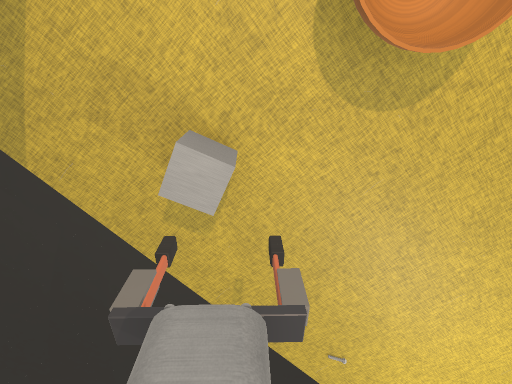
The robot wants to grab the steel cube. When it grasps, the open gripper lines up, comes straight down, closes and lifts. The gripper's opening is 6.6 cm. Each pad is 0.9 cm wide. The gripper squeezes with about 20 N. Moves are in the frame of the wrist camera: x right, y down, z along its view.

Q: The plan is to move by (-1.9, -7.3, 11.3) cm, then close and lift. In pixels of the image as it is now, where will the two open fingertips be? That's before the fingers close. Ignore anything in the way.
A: (191, 160) and (248, 160)

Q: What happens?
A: A finger hits the steel cube on the way in.

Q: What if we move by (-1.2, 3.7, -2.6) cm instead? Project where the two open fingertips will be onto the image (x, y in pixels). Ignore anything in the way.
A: (144, 312) and (251, 310)

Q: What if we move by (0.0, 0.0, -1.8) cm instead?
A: (168, 248) and (269, 247)

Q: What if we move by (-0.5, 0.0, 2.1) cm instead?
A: (178, 236) and (260, 236)

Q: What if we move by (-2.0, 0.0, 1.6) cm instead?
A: (158, 238) and (242, 238)

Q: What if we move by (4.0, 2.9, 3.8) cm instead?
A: (236, 266) and (311, 266)

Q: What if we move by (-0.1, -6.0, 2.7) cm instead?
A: (186, 163) and (266, 163)

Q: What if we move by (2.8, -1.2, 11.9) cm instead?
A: (232, 212) and (287, 212)

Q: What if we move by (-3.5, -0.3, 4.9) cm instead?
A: (156, 228) and (228, 228)
